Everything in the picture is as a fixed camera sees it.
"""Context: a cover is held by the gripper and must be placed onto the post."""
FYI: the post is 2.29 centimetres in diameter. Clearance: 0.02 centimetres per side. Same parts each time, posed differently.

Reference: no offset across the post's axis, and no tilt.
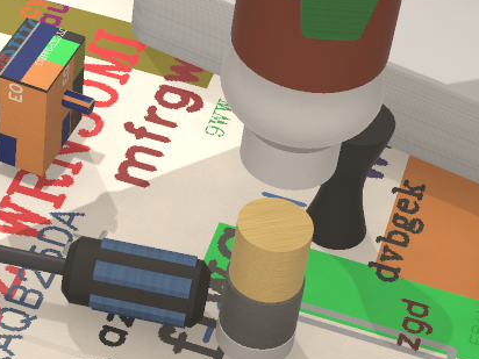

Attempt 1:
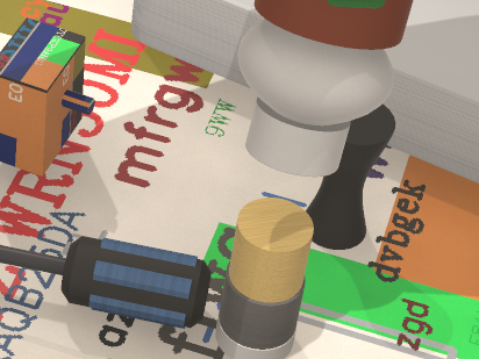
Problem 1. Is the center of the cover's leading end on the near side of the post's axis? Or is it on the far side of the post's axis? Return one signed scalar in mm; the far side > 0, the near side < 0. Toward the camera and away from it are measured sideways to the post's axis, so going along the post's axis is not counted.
8.5
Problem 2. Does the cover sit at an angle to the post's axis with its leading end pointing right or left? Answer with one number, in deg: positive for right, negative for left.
-4
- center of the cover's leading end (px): (291, 155)
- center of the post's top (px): (275, 224)

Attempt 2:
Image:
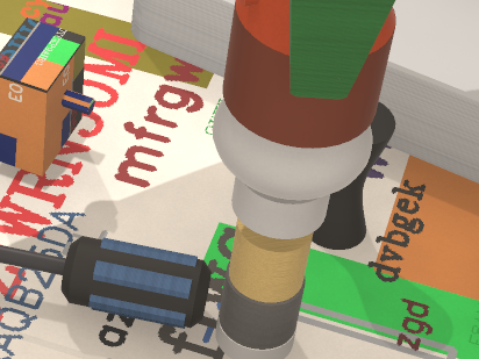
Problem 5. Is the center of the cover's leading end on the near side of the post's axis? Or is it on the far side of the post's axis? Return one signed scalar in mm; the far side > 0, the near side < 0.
0.0
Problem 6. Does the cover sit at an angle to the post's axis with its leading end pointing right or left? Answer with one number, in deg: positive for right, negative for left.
0
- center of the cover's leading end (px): (278, 205)
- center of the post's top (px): (275, 224)

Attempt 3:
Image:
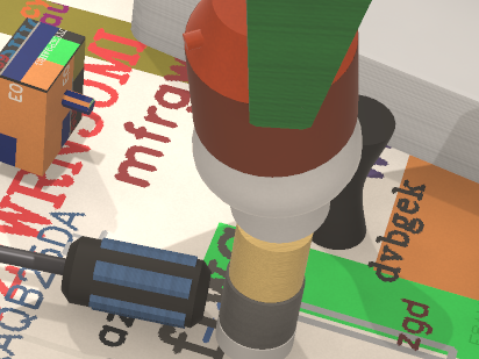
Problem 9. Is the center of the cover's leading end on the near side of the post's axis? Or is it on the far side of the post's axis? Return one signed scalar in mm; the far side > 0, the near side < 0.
-17.3
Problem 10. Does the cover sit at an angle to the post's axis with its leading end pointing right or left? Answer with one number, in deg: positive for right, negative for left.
8
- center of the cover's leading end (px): (279, 201)
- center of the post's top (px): (275, 224)

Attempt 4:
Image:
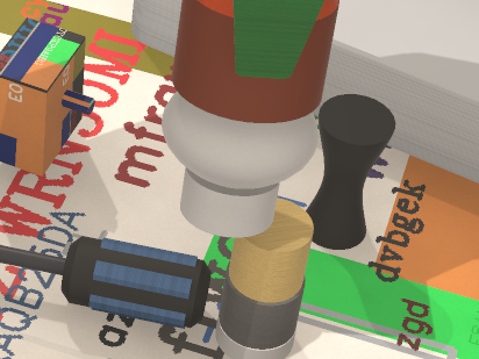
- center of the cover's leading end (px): (226, 211)
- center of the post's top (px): (275, 224)

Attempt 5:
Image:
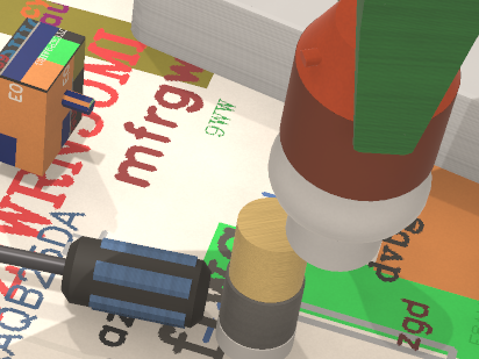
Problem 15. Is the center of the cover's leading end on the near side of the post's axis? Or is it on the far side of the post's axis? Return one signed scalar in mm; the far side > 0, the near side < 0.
-5.9
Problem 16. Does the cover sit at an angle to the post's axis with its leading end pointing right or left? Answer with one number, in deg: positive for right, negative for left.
-1
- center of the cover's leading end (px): (333, 232)
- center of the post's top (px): (275, 224)

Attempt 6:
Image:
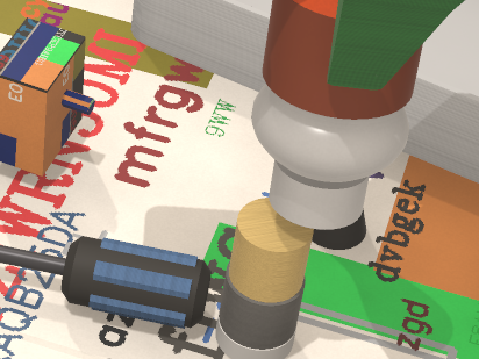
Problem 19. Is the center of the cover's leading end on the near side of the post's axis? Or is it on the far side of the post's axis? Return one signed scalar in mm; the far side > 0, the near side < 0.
6.8
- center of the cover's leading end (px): (315, 202)
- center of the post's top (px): (275, 224)

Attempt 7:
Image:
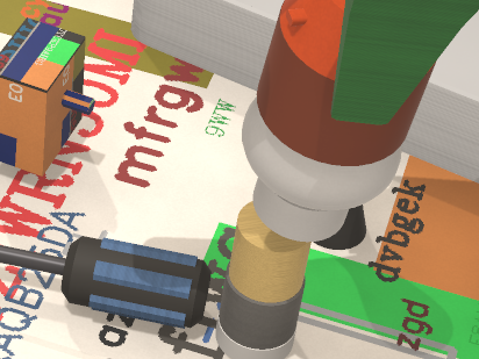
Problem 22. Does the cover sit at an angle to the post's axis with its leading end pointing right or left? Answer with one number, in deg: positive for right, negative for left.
-5
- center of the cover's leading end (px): (299, 205)
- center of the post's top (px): (275, 224)
